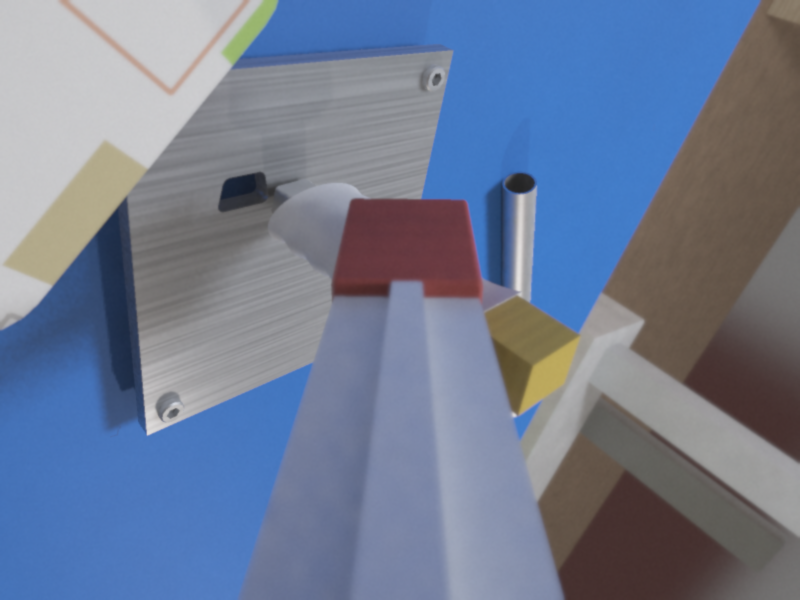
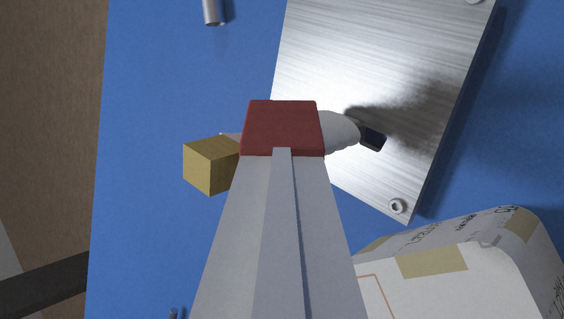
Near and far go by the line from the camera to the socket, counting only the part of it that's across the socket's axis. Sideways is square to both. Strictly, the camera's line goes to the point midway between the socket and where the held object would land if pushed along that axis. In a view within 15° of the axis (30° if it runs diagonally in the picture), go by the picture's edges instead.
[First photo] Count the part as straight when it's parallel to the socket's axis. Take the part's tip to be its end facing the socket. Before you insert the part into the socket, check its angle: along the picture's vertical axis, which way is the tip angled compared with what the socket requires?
Down

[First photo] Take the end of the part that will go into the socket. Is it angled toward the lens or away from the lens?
Away from the lens

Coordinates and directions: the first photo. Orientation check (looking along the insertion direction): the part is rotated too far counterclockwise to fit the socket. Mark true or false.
True

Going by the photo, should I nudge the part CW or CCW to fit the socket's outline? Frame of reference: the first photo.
Nudge it 3° CW.

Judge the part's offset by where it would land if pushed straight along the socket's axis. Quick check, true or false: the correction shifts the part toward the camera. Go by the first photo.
True

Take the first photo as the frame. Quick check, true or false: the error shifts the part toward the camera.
False

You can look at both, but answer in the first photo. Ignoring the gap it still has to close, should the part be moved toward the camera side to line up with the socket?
Yes
